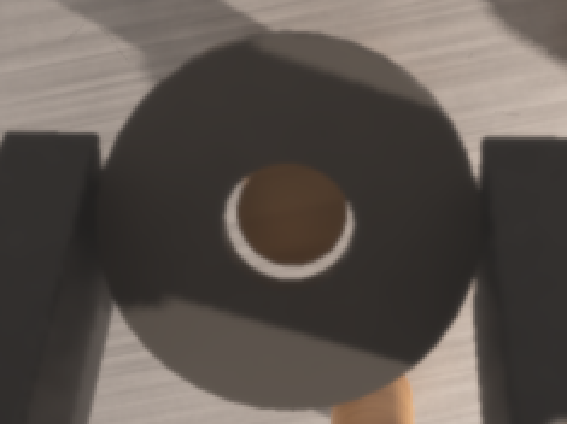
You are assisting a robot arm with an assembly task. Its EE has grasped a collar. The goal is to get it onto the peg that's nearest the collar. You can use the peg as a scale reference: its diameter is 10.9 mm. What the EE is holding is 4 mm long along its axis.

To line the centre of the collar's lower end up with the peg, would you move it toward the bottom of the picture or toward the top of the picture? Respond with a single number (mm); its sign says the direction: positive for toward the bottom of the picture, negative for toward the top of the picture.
0.5
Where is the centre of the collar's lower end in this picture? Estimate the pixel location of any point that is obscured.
[289, 217]
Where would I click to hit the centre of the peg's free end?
[291, 213]
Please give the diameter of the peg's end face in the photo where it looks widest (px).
111 px
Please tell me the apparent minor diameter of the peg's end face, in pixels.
107 px
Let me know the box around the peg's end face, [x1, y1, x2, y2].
[236, 159, 347, 266]
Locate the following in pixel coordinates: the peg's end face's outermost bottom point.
[291, 266]
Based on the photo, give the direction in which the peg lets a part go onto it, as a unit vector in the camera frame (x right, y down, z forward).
[0.04, -0.20, 0.98]
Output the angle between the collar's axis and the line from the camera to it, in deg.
14°
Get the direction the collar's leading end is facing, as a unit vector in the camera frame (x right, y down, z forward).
[0.04, -0.19, 0.98]
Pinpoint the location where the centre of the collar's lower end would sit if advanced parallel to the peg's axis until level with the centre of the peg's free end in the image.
[291, 207]
